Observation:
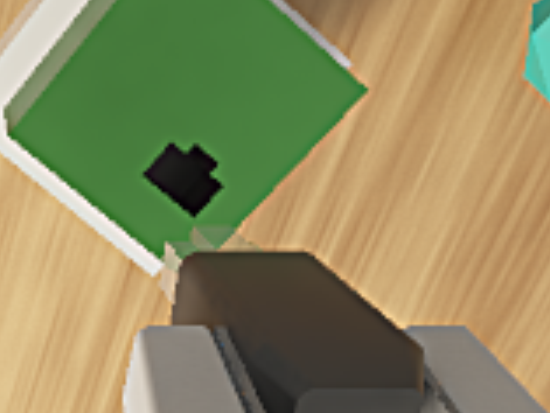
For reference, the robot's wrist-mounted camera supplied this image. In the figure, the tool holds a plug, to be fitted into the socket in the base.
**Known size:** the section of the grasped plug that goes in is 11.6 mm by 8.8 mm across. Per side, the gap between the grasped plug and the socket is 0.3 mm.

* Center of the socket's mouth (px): (182, 180)
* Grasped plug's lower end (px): (204, 263)
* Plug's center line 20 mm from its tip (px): (253, 319)
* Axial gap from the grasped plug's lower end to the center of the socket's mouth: 37.0 mm
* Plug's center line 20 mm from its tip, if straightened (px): (239, 308)
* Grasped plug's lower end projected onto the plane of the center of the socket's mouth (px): (159, 205)

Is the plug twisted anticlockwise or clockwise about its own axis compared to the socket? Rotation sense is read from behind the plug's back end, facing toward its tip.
Anticlockwise

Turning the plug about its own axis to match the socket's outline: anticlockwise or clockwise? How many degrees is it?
37 degrees clockwise

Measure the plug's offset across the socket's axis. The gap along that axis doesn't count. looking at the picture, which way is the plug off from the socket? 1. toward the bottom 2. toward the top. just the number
1

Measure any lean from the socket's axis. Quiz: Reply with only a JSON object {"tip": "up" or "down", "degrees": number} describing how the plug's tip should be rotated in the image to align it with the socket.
{"tip": "down", "degrees": 4}

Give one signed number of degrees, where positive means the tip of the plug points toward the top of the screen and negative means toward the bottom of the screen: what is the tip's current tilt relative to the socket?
4
